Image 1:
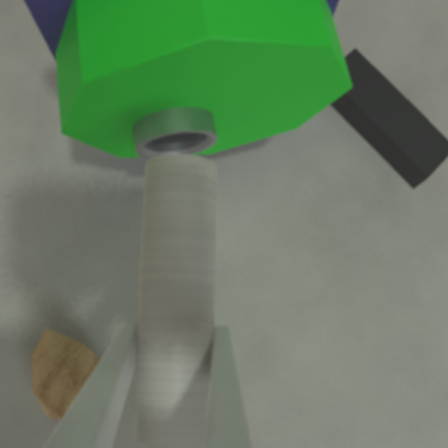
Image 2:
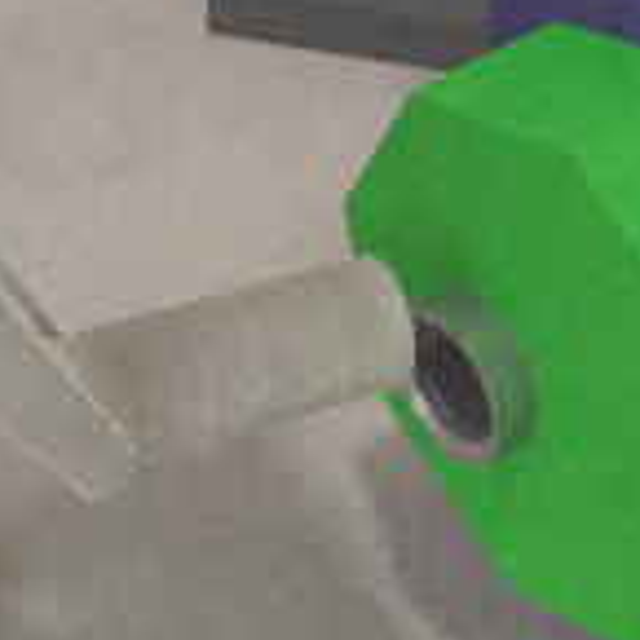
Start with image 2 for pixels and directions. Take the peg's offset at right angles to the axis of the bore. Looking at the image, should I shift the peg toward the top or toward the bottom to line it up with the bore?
Shift it toward the bottom of the image.

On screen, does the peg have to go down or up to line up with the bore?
Down

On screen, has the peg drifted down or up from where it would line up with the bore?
Up

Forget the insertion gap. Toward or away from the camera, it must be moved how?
Away from the camera

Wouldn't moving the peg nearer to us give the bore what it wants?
No

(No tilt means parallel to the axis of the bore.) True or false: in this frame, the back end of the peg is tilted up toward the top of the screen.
True

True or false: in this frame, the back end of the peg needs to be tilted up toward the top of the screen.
False

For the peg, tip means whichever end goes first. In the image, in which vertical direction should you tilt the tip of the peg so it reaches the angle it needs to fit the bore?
Up

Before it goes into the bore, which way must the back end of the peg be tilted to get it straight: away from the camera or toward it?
The back end must be tilted 3.9° toward the camera.

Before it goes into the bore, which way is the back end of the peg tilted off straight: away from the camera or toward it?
The back end is tilted 3.9° away from the camera.
